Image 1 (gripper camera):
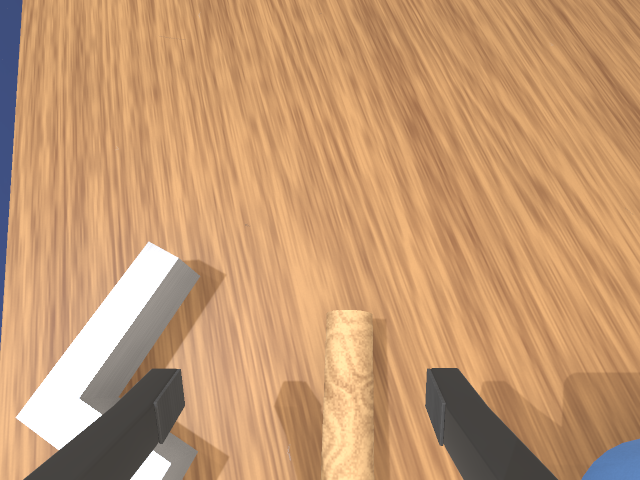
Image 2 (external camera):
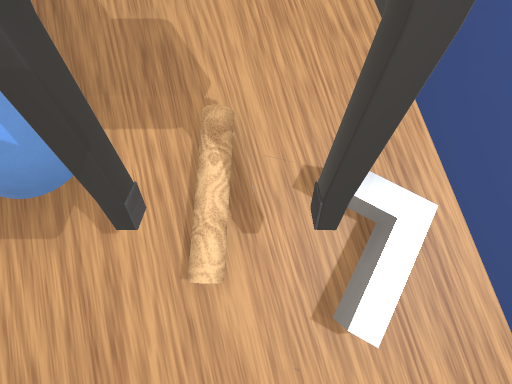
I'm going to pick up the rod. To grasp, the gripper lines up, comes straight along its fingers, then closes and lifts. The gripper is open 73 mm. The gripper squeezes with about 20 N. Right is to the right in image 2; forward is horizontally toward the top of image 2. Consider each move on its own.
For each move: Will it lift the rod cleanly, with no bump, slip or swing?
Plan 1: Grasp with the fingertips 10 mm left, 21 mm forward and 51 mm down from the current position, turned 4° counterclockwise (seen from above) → Yes
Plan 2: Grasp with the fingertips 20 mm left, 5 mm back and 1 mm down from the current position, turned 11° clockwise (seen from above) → No
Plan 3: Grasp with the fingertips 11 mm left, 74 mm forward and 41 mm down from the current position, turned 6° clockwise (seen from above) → No
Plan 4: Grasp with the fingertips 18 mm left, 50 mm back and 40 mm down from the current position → No
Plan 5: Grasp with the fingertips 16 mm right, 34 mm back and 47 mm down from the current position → No
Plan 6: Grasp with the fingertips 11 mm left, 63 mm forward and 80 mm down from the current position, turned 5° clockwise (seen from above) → No
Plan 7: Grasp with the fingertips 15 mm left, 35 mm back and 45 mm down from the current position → Yes
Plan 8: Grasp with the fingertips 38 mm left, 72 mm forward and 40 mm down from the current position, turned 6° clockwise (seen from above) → No
